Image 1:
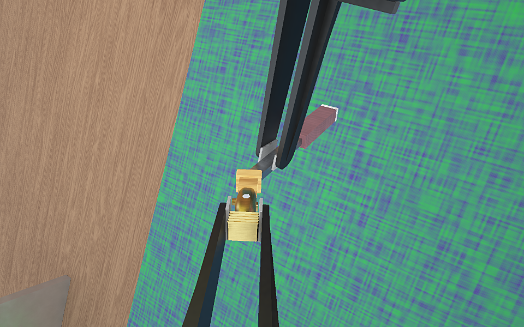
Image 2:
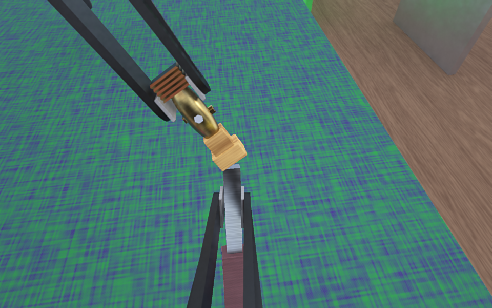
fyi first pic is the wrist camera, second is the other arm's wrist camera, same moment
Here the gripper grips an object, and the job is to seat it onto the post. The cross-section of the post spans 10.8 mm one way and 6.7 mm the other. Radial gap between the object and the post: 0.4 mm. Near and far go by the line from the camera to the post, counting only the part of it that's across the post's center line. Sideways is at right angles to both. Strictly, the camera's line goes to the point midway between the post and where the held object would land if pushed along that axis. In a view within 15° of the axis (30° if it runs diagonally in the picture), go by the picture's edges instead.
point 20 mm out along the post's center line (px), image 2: (230, 135)
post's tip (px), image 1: (255, 175)
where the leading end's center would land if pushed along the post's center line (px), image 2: (233, 166)
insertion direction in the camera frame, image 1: [0.57, -0.47, 0.67]
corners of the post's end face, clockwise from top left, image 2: (222, 165), (239, 164), (240, 168), (223, 169)
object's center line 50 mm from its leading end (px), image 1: (244, 218)
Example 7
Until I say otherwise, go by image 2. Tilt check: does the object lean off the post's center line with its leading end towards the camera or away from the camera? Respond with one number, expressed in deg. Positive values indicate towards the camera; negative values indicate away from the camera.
-13
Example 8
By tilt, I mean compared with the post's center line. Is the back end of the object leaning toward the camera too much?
Yes
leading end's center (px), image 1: (249, 177)
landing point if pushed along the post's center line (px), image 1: (253, 173)
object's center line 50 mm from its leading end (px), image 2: (180, 94)
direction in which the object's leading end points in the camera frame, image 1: [0.02, -0.45, 0.90]
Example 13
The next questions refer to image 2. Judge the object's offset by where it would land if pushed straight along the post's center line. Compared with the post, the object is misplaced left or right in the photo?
Right
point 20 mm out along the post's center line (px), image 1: (239, 189)
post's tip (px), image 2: (231, 166)
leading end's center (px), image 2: (233, 158)
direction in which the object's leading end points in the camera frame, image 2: [0.54, 0.69, 0.48]
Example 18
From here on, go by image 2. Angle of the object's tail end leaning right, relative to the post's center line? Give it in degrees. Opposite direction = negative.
-33
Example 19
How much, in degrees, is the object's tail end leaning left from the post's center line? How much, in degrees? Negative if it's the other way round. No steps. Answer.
33
